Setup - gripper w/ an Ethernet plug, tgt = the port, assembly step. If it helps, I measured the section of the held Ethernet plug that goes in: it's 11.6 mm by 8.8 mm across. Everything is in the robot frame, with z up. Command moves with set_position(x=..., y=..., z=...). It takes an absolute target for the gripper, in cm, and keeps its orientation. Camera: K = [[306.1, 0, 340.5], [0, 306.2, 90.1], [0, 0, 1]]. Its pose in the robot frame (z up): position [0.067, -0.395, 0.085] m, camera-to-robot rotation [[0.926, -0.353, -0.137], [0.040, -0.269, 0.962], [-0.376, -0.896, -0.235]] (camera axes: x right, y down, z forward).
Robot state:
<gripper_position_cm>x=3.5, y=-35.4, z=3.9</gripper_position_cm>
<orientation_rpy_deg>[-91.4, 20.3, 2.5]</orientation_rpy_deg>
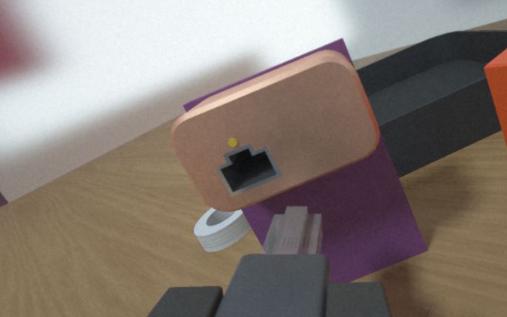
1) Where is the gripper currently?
x=3.5, y=-35.4, z=3.9
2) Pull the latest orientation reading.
[-91.4, 20.3, 2.5]
